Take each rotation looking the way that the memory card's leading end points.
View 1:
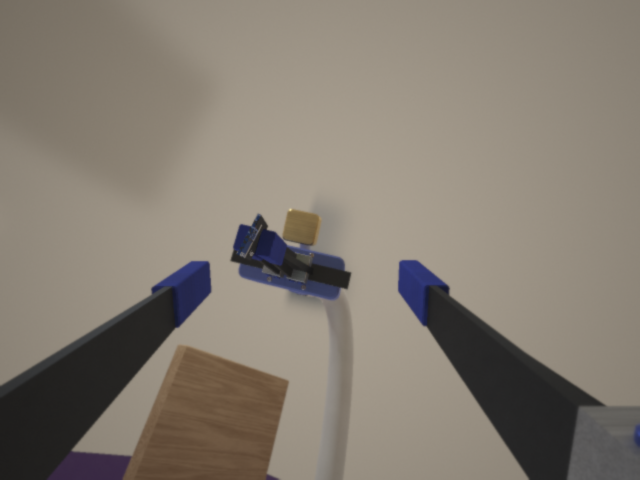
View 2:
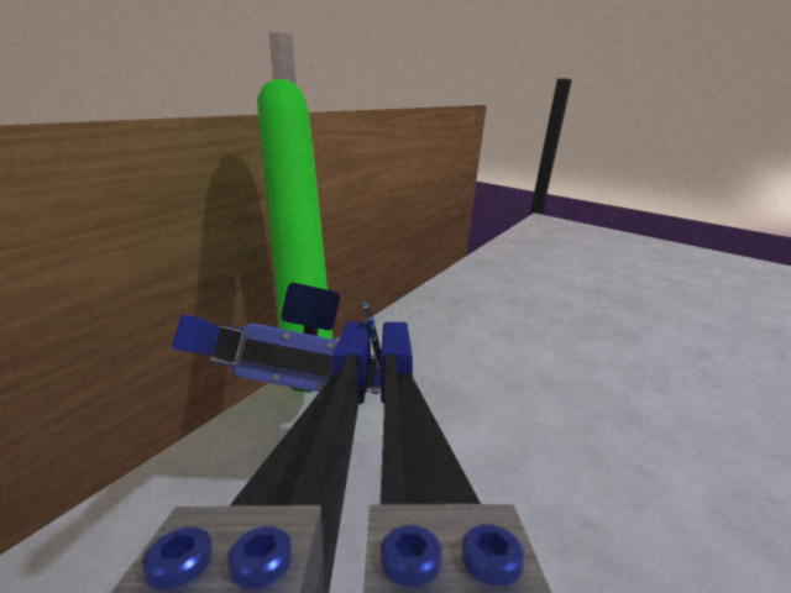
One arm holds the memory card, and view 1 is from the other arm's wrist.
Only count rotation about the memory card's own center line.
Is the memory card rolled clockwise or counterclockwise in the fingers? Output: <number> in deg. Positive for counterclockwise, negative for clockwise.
12

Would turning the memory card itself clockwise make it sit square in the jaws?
Yes
